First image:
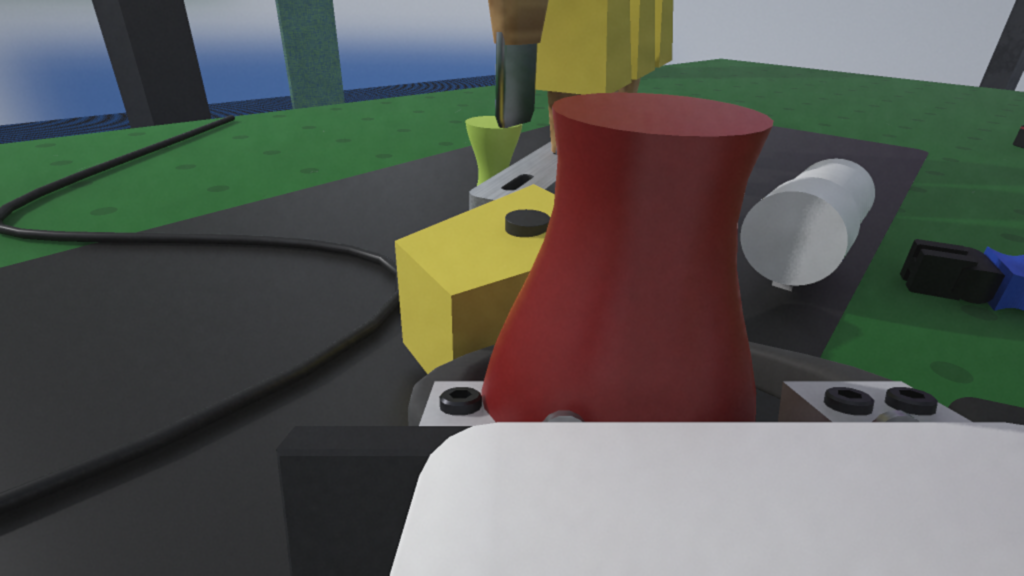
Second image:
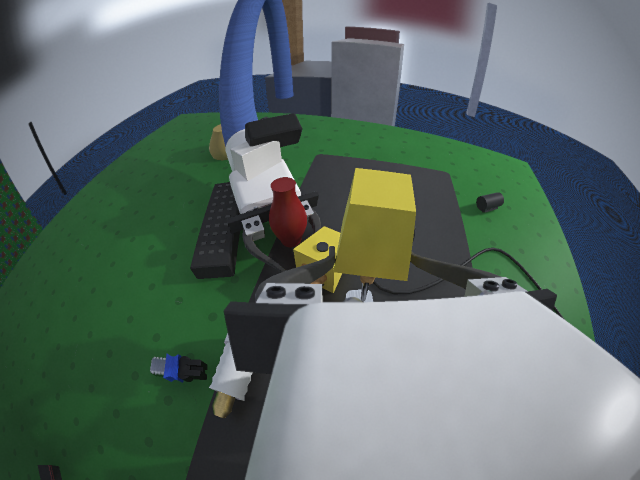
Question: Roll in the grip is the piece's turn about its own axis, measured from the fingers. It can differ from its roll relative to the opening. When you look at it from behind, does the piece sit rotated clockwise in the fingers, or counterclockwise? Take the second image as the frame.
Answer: clockwise
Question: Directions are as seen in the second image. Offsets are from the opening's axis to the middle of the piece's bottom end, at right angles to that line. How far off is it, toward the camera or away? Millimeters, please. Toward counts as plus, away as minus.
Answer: -4.4 mm
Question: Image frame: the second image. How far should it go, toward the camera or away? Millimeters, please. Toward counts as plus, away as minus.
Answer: +4.4 mm
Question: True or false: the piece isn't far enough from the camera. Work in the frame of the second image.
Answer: False
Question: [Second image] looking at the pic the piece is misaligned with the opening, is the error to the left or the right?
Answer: to the left
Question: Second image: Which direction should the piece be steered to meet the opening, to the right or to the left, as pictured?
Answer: It should be steered to the right.
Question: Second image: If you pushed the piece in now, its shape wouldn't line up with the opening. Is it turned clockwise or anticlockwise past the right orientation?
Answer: It's turned clockwise past it.
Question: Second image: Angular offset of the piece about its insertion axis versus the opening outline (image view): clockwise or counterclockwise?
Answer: clockwise
